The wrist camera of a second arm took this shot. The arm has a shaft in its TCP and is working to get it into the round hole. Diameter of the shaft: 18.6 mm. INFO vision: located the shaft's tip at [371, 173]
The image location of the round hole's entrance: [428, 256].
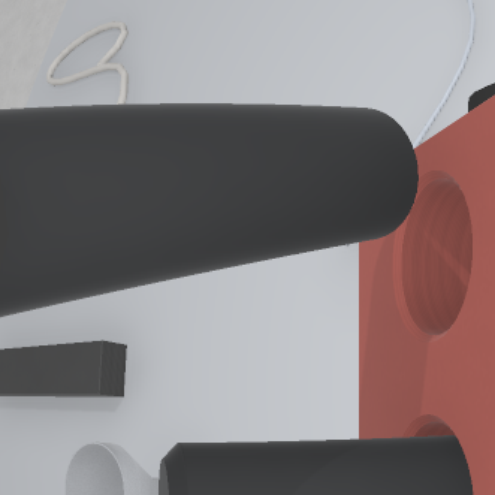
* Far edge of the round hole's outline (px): [395, 249]
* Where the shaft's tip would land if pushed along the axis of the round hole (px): [425, 179]
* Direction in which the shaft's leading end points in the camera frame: [0.66, -0.22, 0.72]
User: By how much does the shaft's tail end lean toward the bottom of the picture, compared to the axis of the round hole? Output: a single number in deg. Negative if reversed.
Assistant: 8
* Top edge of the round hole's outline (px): [435, 177]
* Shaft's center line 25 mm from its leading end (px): [238, 184]
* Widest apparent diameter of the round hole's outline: 158 px
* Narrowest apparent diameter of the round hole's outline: 72 px
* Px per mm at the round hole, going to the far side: 3.2
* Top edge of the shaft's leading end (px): [371, 122]
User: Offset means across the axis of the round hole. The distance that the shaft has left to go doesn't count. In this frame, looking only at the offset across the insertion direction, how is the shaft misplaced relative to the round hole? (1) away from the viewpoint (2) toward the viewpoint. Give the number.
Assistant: 1
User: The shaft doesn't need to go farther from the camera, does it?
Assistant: No, it doesn't.
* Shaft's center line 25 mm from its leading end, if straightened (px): [194, 157]
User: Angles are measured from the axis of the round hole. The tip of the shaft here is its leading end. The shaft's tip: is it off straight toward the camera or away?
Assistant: Away, by 30°.
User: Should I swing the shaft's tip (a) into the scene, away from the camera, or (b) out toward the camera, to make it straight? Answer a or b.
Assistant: b
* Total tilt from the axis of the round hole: 31 deg
